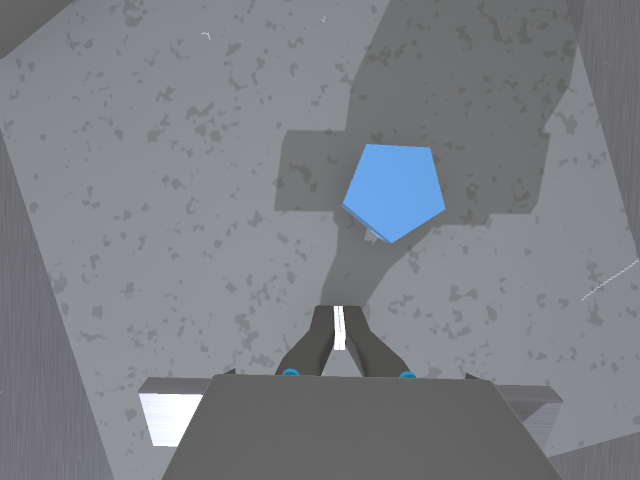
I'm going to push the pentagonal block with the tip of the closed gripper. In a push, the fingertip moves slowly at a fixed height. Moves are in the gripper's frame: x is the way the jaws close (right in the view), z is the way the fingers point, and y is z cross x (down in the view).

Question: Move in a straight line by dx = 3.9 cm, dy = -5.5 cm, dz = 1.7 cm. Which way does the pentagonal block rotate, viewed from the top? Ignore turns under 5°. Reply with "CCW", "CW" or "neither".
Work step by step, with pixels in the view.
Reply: The push goes from (337, 313) to (415, 204).
In the view, it goes mostly up.
The center of mass is at (391, 192).
The push's line passes right of the center of mass.
Pushing up, right of the center of mass, turns it counterclockwise.
Answer: CCW

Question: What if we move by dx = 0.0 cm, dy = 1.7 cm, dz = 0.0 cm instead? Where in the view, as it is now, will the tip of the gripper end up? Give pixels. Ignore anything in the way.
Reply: (336, 339)
